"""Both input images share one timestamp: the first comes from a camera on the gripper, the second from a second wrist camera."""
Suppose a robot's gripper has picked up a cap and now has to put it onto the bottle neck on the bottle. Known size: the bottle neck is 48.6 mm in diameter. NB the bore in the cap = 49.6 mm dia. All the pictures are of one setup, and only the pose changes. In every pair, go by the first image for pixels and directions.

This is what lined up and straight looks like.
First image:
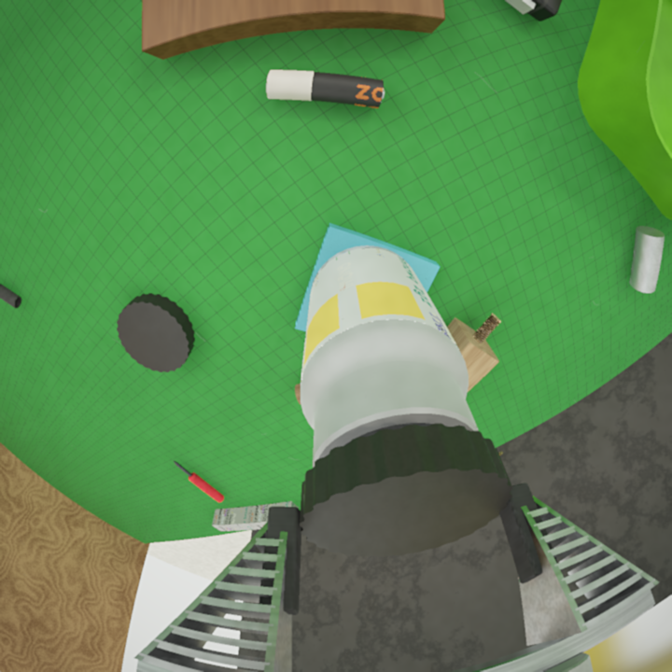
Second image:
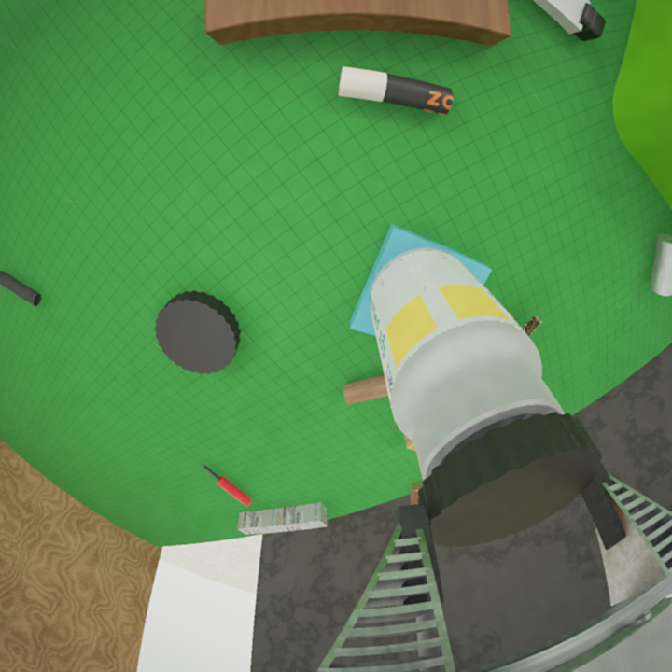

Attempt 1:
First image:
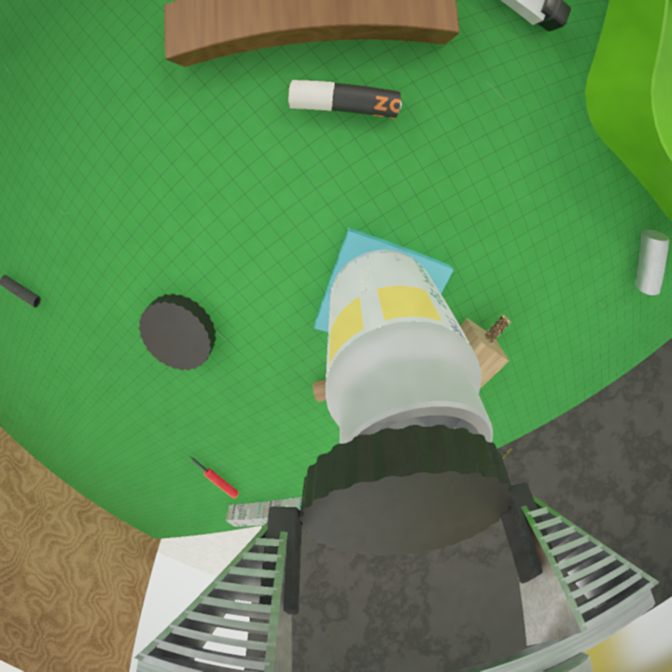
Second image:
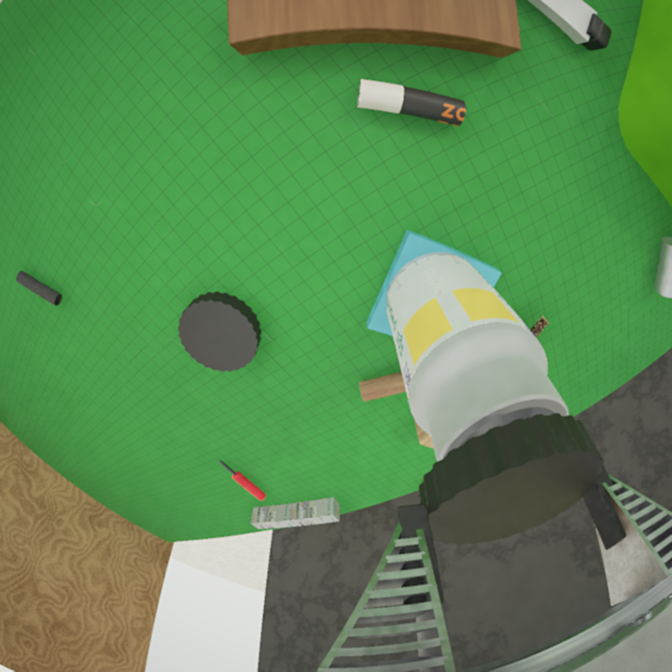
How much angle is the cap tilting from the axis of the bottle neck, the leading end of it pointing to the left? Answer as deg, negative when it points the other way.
-2
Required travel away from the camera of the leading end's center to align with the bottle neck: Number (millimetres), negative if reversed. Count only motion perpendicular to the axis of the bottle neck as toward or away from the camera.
6
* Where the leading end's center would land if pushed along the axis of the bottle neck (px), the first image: (398, 450)

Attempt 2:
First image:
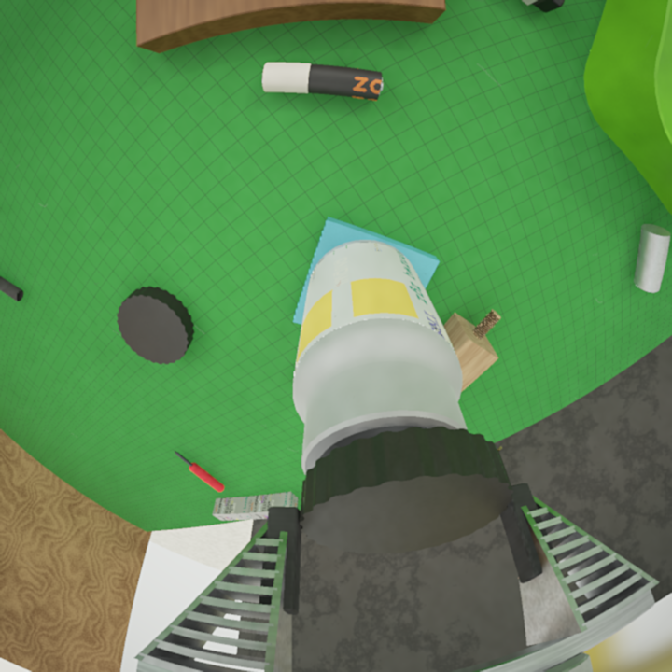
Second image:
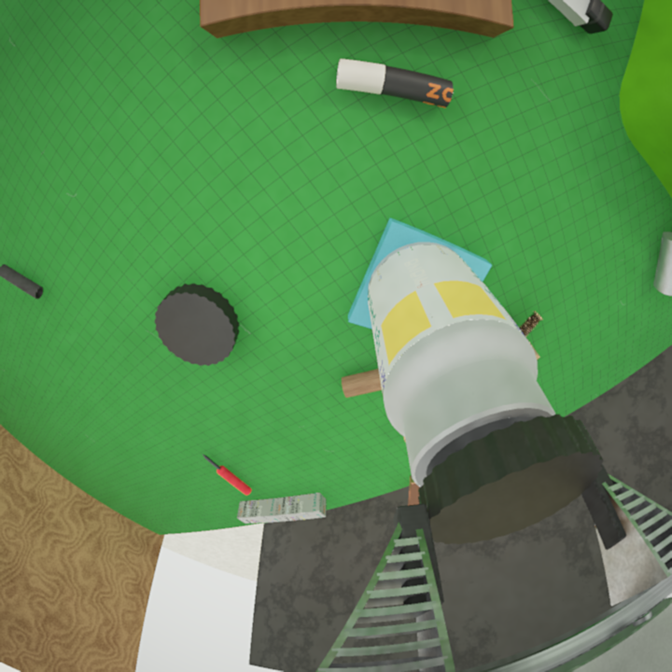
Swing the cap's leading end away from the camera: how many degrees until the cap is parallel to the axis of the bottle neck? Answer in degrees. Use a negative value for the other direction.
0
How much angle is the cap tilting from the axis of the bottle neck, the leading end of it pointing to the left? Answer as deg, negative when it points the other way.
0
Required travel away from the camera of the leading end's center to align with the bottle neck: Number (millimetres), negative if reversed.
0
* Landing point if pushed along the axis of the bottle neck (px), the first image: (400, 466)

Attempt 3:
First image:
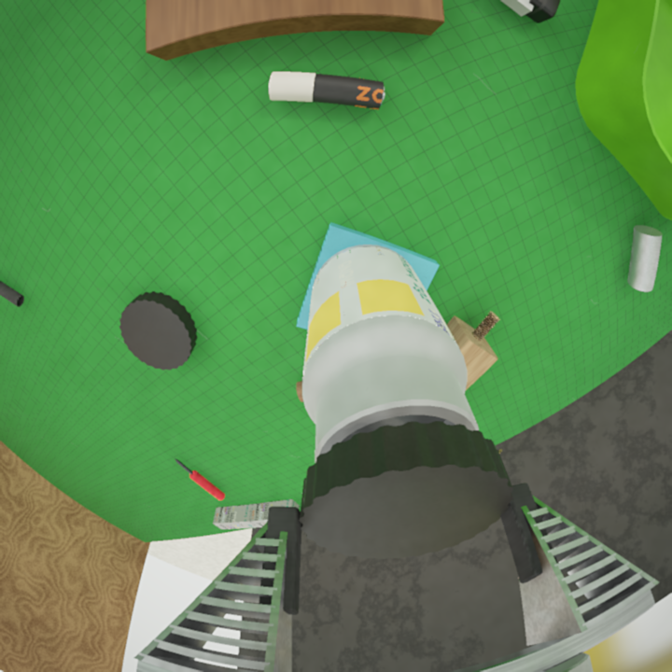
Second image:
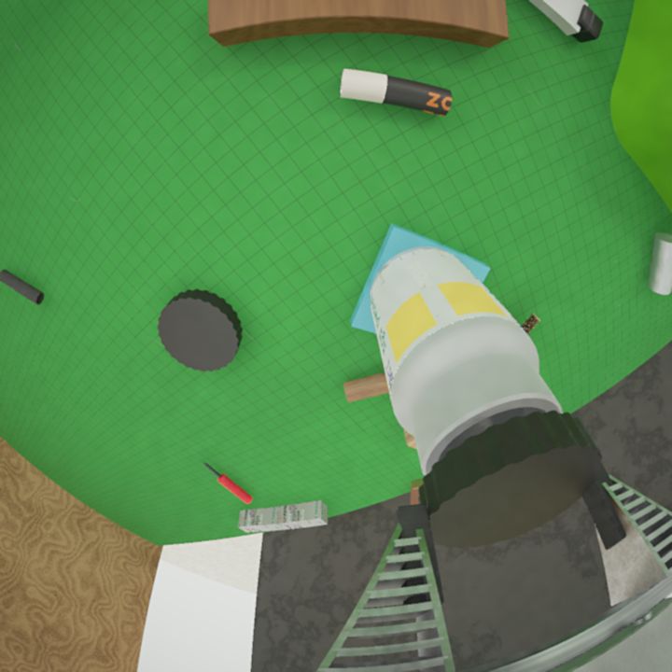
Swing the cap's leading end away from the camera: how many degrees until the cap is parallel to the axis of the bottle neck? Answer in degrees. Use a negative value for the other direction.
-3
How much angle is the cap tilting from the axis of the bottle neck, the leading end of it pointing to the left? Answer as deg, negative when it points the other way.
-2
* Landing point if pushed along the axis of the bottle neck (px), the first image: (399, 460)

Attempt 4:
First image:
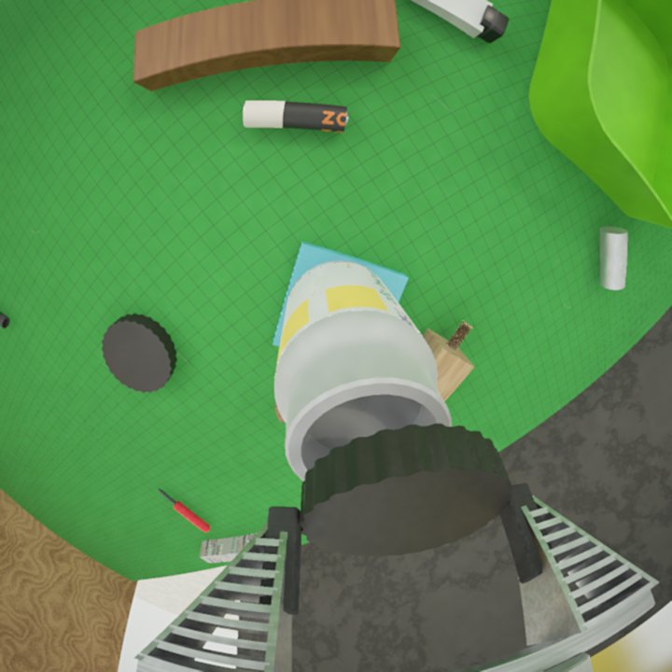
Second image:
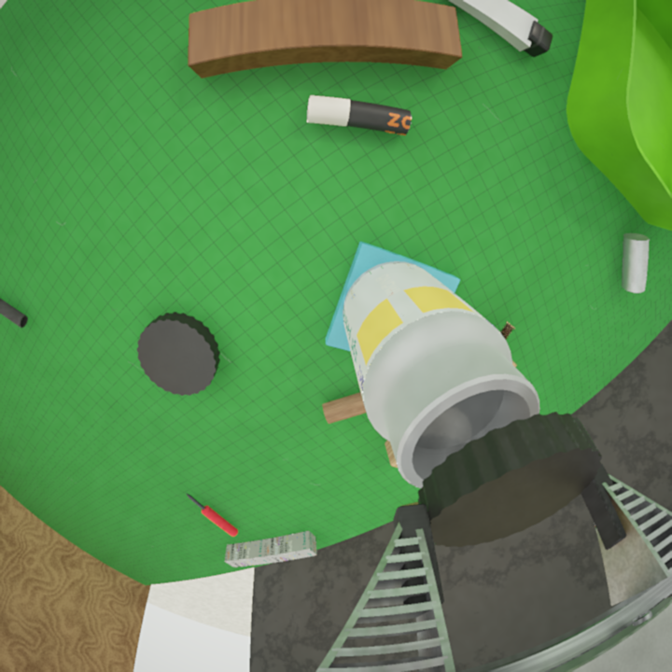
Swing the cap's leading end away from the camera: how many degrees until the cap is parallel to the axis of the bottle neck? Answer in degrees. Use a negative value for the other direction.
6
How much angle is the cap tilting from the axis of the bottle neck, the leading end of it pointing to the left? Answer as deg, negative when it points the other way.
-5
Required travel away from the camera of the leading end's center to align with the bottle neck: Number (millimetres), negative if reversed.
-6
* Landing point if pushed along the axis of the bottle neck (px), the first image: (393, 457)

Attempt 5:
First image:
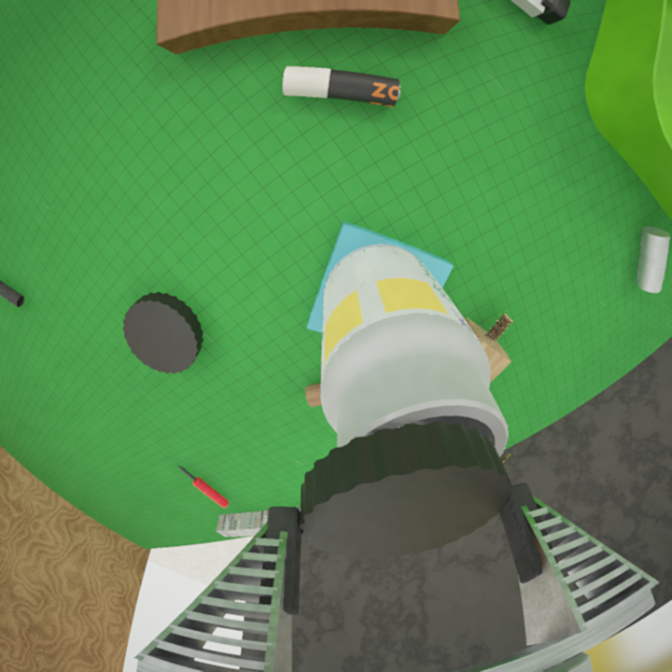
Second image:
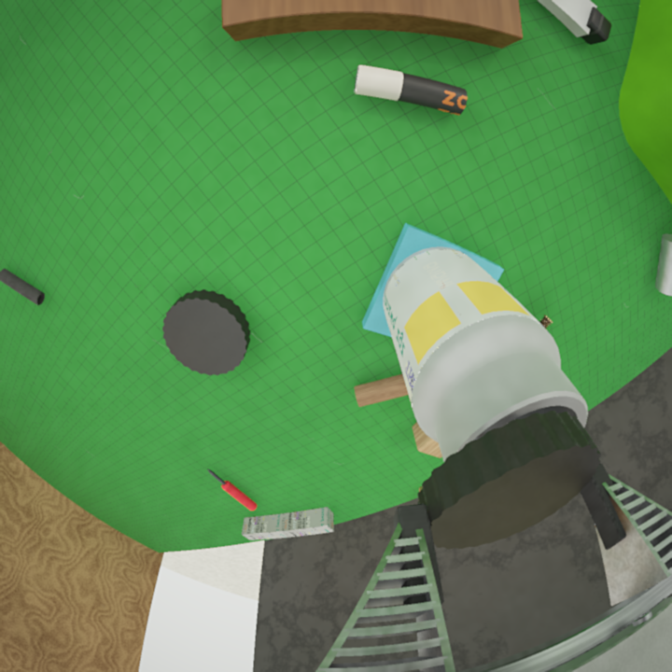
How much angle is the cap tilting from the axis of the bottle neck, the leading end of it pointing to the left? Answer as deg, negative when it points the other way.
1
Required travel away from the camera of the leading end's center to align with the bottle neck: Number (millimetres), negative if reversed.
-1
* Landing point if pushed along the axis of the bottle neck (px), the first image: (399, 474)
